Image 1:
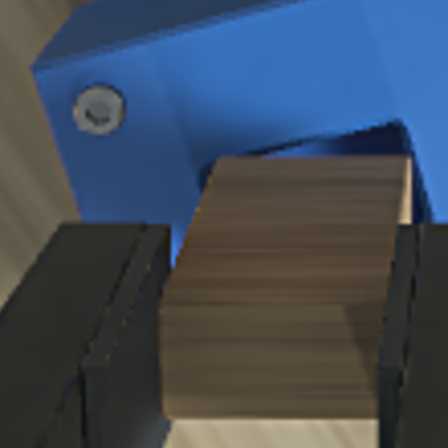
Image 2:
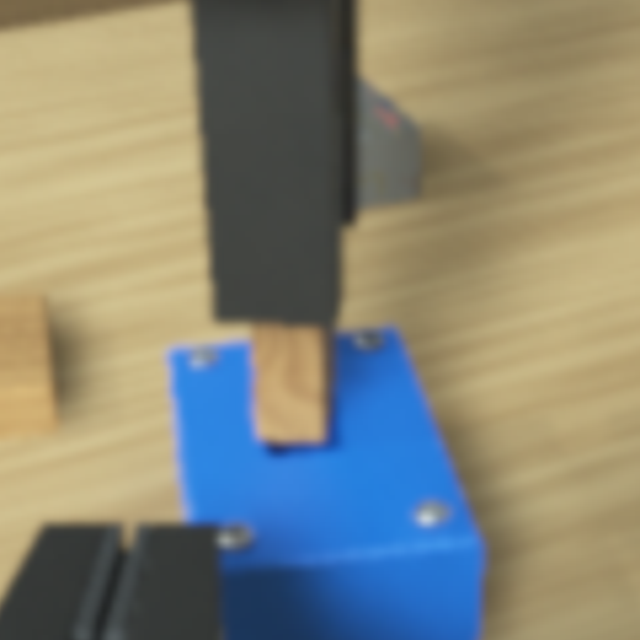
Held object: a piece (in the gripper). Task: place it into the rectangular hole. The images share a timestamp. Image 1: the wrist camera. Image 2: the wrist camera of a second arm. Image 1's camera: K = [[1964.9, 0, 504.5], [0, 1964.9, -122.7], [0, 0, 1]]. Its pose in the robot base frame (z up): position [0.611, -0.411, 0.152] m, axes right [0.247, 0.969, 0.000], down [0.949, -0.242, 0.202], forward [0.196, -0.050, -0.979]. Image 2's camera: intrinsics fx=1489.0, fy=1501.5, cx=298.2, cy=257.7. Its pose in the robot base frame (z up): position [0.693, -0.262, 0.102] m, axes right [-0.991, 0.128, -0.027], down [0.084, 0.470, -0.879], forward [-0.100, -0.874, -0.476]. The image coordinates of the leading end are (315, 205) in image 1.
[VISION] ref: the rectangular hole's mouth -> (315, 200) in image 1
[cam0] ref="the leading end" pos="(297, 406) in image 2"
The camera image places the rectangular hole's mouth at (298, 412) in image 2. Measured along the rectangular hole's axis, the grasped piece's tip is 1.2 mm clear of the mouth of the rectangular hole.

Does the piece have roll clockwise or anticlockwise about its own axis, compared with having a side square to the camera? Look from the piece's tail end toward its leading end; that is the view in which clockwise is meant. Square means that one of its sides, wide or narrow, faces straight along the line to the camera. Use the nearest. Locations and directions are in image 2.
clockwise
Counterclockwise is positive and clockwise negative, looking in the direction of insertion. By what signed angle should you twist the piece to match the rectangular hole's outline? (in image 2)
+15°
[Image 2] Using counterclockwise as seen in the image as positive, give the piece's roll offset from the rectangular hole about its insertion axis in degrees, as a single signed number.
-15
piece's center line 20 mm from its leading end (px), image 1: (292, 292)
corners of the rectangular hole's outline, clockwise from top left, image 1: (204, 173), (396, 123), (426, 226), (236, 275)
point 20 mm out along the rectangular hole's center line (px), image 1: (293, 285)
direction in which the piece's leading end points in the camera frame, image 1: [0.00, -0.20, 0.98]
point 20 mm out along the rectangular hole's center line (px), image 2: (294, 295)
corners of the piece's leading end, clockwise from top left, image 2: (272, 371), (336, 374), (324, 444), (254, 440)
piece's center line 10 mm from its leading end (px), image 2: (295, 348)
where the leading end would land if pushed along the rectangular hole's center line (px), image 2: (297, 412)
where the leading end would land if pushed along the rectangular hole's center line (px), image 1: (316, 201)
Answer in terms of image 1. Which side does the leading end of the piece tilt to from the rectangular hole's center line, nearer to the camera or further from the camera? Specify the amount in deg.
0°
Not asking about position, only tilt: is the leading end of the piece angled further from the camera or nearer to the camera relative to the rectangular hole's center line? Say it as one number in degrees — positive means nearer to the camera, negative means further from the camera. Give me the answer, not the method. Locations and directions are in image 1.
0
